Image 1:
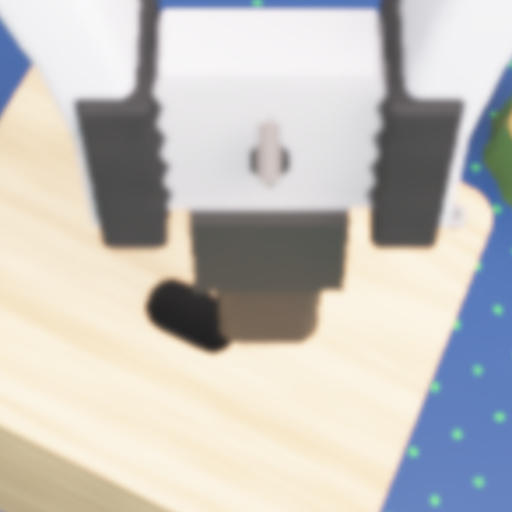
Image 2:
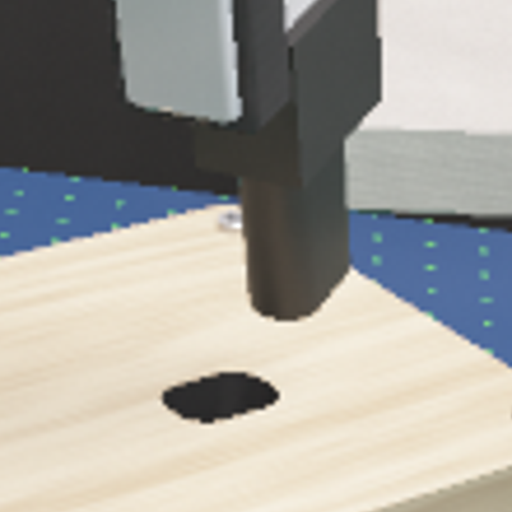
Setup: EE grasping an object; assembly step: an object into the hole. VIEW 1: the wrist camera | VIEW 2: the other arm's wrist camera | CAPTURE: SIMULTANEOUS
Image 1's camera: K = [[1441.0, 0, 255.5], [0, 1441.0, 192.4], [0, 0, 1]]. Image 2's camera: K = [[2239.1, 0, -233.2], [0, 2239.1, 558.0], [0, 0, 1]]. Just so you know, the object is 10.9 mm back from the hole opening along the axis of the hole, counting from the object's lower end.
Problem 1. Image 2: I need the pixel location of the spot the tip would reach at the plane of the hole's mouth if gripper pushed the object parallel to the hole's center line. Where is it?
[283, 378]
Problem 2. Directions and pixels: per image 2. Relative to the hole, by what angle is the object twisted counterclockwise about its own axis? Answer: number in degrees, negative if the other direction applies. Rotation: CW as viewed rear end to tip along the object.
23
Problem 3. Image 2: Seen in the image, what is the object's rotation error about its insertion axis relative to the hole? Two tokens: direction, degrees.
anticlockwise 23
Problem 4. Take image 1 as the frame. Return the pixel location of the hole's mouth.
[192, 315]
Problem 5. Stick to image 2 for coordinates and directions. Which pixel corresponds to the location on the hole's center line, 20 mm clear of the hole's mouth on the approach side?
[249, 220]
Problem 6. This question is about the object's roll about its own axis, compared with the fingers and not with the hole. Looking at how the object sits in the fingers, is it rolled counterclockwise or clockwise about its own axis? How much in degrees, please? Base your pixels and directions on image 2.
0°
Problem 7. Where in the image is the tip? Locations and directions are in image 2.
[300, 286]
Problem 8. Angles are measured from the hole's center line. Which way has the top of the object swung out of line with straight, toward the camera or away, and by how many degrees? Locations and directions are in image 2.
Toward the camera, 10°
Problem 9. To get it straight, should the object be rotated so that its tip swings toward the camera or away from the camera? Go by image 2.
Toward the camera
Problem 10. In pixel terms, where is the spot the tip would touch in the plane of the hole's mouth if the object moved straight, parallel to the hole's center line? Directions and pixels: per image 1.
[249, 345]
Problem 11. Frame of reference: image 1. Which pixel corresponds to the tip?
[269, 318]
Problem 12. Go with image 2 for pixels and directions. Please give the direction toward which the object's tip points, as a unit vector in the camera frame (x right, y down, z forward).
[0.21, 0.73, 0.65]
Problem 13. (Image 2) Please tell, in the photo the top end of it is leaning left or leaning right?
left
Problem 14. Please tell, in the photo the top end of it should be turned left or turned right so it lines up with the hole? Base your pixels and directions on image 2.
right
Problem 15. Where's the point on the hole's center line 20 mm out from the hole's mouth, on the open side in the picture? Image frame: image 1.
[224, 261]
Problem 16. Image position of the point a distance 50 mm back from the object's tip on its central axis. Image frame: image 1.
[269, 82]
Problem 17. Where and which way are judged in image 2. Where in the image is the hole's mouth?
[220, 396]
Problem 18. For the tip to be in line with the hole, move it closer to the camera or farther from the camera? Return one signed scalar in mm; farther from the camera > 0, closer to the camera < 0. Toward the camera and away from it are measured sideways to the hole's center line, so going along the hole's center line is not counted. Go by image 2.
-5.7
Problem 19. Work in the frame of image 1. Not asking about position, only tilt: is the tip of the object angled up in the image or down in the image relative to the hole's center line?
Down
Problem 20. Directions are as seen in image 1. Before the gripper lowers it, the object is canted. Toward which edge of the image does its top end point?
Left
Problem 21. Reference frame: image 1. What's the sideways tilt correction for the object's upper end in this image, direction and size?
Right, 13°
